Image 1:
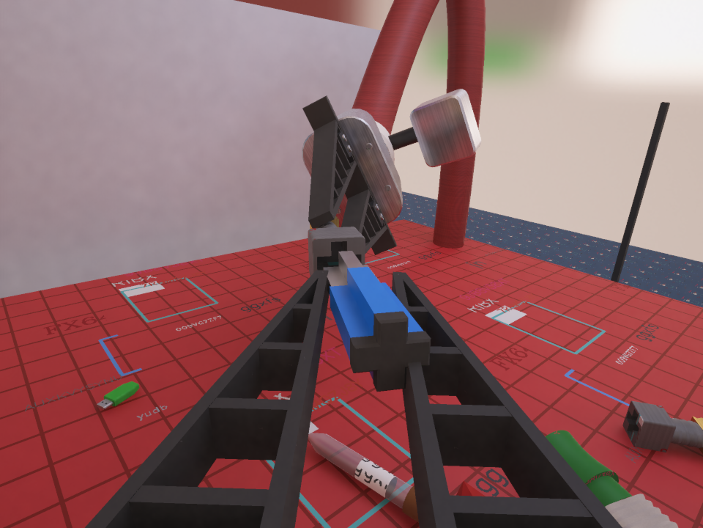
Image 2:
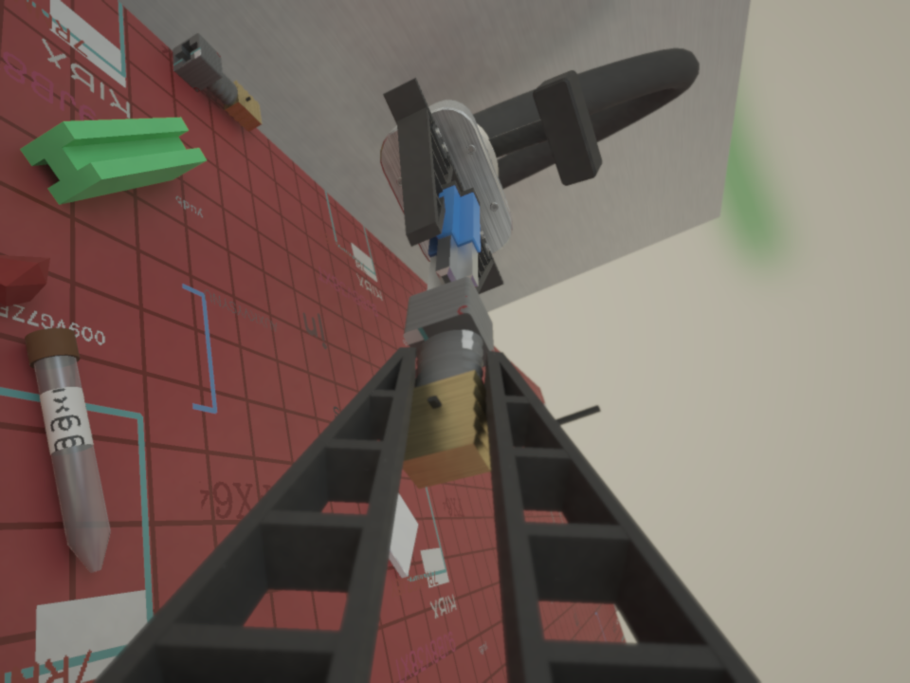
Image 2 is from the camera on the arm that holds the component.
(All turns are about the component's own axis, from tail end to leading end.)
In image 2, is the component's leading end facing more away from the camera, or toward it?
Away

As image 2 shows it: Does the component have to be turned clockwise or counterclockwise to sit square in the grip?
Clockwise

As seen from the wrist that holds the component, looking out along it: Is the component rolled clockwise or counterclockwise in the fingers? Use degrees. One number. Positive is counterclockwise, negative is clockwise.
+26
